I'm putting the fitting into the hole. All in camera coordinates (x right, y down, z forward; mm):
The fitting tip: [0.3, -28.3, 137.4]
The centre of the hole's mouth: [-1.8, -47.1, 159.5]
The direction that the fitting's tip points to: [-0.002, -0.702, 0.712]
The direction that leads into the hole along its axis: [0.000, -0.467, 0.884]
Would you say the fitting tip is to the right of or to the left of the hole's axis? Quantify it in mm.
2.0 mm right
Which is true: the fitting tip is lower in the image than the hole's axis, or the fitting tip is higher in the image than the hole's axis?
Lower
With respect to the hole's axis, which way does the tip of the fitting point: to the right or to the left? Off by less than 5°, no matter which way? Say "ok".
ok
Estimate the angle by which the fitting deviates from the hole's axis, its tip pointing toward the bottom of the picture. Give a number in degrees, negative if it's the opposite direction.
-17
